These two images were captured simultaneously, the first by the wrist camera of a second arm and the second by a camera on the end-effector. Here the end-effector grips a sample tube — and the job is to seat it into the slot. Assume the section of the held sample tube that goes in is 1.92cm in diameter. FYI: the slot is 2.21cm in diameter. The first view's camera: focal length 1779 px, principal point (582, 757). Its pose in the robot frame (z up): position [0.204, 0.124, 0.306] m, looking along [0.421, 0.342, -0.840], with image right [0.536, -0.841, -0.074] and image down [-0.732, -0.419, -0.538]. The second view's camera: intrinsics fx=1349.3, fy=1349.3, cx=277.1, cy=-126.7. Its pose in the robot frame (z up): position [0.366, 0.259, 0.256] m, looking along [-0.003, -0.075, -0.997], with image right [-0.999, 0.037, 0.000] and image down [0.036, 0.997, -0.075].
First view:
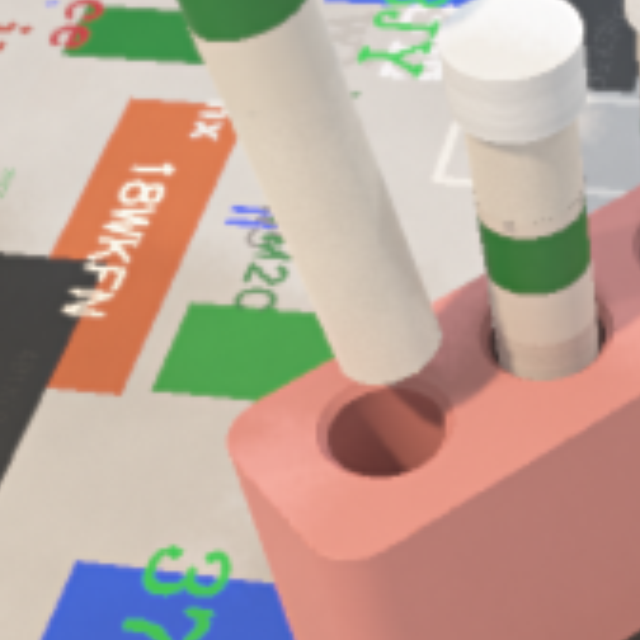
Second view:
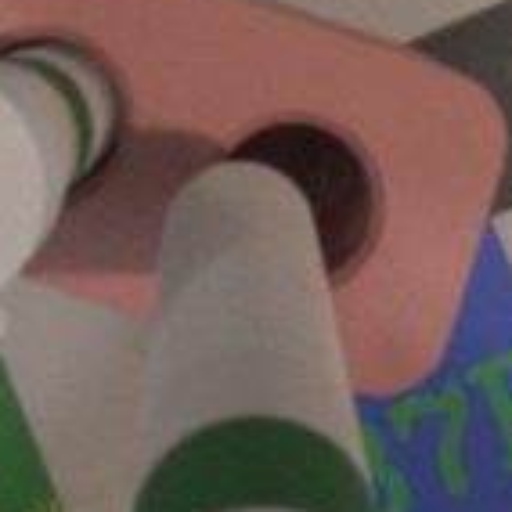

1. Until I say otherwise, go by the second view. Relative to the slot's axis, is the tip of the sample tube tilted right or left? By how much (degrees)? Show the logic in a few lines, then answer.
Tip at (238, 232)
50 mm back along its center line: (248, 419)
If it were straight, that would be at (223, 337)
The difference has a component of 25.2 px right
At about 11.01 px/mm, that's 25.2 / 11.01 = 2.3 mm
Its back end leans asin(2.3 / 50) = 3° that way, so its tip points left
Final answer: Left, 3°

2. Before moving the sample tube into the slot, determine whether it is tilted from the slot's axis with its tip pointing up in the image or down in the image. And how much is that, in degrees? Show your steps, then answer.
Tip at (238, 232)
50 mm back along its center line: (248, 419)
If it were straight, that would be at (223, 337)
The difference has a component of 83.8 px down in the image
At about 11.29 px/mm, that's 83.8 / 11.29 = 7.4 mm
Its back end leans asin(7.4 / 50) = 9° that way, so its tip points up in the image
Final answer: Up, 9°

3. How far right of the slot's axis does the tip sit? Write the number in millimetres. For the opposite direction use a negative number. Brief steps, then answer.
Tip at (238, 232), slot at (292, 204)
Gap along the axis ≈ 12.1 mm
Pushed straight in, it lands at (241, 216)
Its miss has a component of 51.3 px left
Scale that way ≈ 7.31 px/mm
Offset = 51.3 / 7.31 = 7.0 mm
Final answer: -7.0
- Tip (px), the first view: (391, 350)
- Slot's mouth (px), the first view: (385, 425)
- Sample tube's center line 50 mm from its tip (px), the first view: (293, 111)
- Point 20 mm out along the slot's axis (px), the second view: (294, 232)
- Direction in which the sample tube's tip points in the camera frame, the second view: [-0.05, -0.07, 1.00]
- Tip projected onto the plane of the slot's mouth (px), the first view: (402, 397)

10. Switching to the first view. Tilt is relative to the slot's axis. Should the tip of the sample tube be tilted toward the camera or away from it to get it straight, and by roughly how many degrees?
Away from the camera, 5°

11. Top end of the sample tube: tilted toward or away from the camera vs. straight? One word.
away
